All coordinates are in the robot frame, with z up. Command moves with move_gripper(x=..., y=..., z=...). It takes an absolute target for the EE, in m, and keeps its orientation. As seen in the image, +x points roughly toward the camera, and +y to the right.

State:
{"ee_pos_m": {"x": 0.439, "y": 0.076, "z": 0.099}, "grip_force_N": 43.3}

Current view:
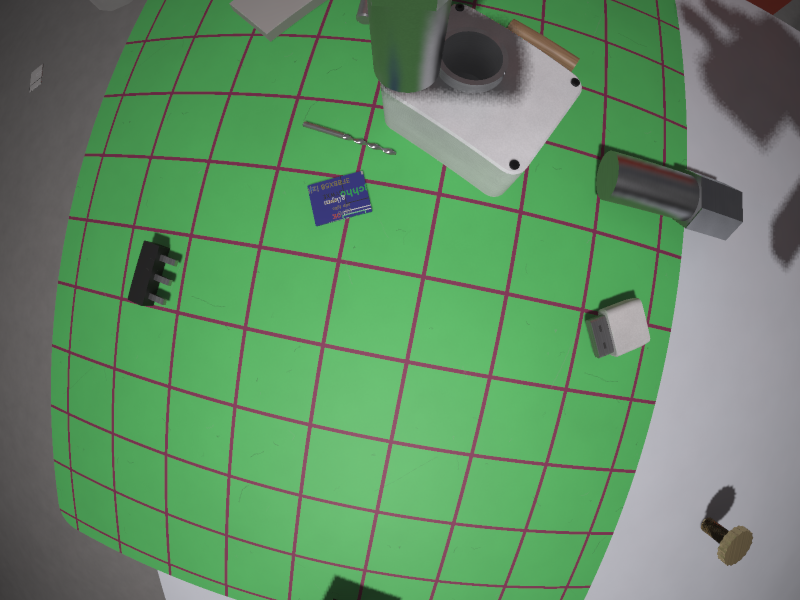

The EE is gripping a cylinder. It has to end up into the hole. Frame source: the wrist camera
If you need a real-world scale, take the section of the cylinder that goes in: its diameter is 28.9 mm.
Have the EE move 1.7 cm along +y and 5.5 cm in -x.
move_gripper(x=0.384, y=0.093, z=0.099)
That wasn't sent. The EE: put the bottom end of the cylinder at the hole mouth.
move_gripper(x=0.421, y=0.105, z=0.090)
